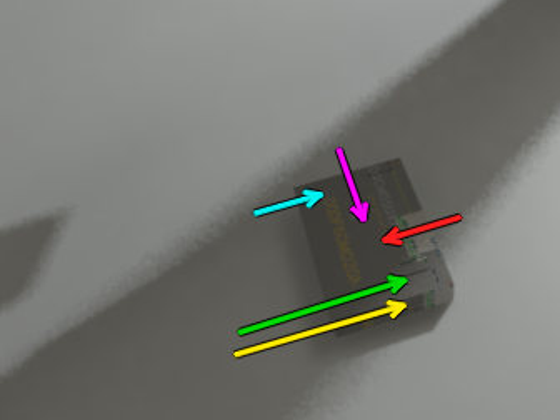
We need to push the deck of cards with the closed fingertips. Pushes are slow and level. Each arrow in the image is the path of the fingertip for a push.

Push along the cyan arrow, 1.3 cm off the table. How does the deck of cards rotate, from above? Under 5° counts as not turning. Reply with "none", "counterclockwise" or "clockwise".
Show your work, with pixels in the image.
The push goes from (255, 213) to (319, 194).
In the image, it goes mostly right.
The center of mass is at (370, 241). Projected to the push's height, it's at (369, 237).
The push's line passes above the center of mass.
Pushing right, above the center of mass, turns it clockwise.
Answer: clockwise
